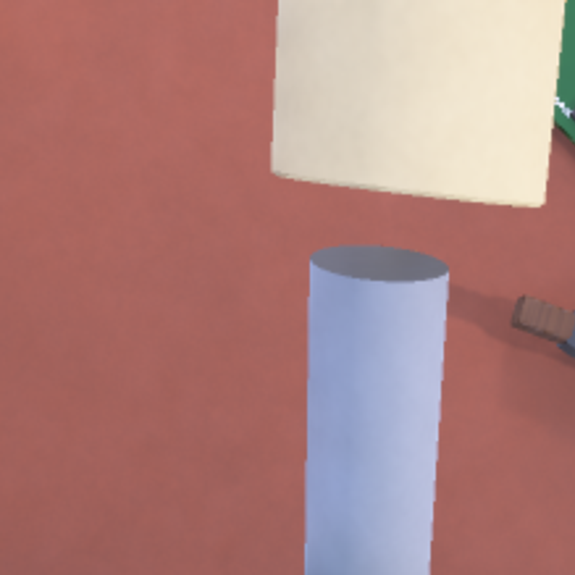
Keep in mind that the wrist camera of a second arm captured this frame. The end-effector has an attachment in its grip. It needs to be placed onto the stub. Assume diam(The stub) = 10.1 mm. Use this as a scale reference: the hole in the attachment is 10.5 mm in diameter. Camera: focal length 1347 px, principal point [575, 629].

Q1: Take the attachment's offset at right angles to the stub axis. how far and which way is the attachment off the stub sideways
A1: 1.9 mm right
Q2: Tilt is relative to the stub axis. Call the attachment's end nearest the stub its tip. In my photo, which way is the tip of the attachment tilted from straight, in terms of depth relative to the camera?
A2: Toward the camera
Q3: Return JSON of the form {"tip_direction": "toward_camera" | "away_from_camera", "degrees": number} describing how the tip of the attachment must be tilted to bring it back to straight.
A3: {"tip_direction": "away_from_camera", "degrees": 10}
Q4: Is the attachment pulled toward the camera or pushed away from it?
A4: pulled
